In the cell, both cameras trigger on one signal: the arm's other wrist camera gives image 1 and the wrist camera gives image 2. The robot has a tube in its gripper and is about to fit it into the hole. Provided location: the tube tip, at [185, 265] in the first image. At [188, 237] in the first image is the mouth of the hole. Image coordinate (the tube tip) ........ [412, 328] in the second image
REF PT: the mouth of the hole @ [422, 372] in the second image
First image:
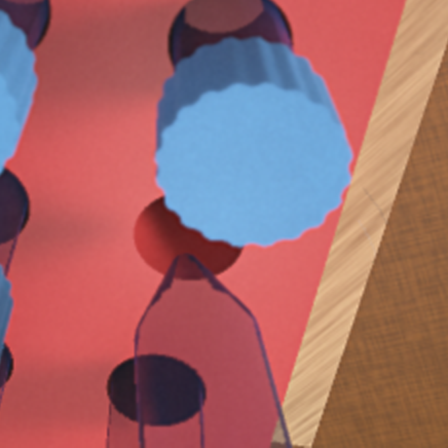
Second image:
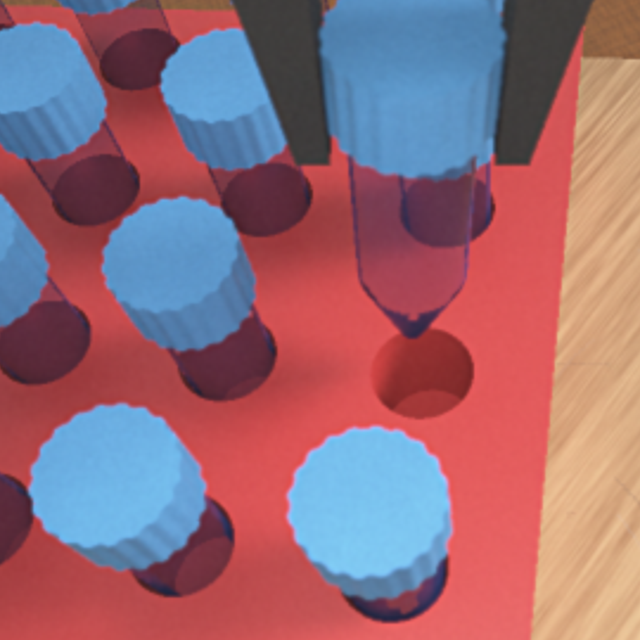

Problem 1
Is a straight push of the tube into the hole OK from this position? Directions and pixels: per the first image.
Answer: No. Swing the tube's tail end 5° left and 4° farther from the camera, pivoting on its tip. Shift the tube 0.8 mm right and 2.9 mm farther from the camera. Then guide it straight in.
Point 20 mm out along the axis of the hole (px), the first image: [192, 337]
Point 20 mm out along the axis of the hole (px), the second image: [412, 307]
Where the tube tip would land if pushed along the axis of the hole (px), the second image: [416, 358]
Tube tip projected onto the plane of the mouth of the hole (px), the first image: [183, 222]
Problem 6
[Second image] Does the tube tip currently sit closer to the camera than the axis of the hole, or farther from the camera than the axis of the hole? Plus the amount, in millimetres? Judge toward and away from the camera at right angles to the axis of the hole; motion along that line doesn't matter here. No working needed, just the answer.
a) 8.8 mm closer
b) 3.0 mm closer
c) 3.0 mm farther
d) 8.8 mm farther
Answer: c
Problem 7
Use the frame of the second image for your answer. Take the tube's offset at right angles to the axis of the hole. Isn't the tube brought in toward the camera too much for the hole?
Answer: No
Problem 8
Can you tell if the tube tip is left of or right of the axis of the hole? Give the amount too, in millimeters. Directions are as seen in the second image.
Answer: Left, 0.5 mm
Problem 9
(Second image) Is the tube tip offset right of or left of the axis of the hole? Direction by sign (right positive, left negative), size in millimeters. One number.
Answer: -0.5
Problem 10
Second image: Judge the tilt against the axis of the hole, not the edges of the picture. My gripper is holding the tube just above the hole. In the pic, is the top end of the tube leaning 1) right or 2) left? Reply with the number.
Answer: 1
